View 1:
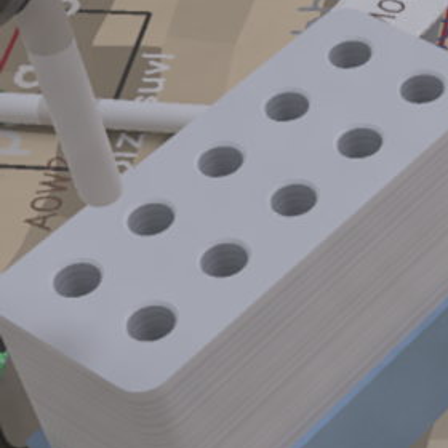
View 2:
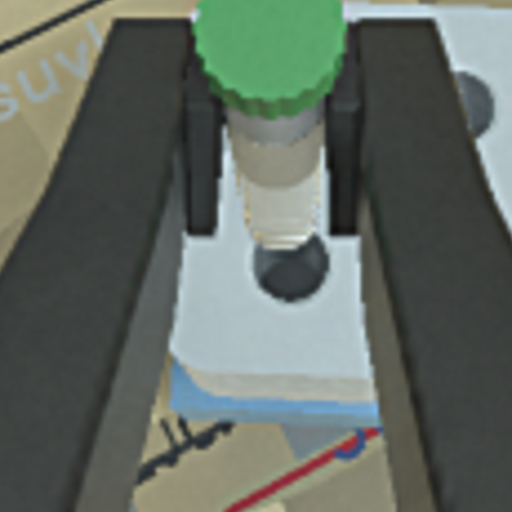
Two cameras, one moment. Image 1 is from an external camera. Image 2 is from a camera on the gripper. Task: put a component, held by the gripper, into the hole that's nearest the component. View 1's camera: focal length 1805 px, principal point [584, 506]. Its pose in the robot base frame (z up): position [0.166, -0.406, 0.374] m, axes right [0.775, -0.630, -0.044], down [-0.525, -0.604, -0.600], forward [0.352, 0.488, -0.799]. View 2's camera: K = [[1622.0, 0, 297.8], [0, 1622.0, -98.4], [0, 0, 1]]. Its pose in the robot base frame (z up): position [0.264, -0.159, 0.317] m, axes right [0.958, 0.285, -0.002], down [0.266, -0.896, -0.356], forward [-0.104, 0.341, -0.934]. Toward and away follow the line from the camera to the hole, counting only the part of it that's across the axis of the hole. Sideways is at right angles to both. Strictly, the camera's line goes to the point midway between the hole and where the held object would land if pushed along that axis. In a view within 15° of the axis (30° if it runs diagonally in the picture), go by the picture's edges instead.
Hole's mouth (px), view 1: [150, 320]
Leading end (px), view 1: [102, 193]
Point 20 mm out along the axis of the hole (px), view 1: [127, 256]
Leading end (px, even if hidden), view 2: [281, 213]
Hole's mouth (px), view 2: [290, 261]
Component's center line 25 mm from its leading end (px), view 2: [278, 170]
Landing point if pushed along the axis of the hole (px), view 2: [284, 261]
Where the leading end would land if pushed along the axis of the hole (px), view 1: [147, 323]
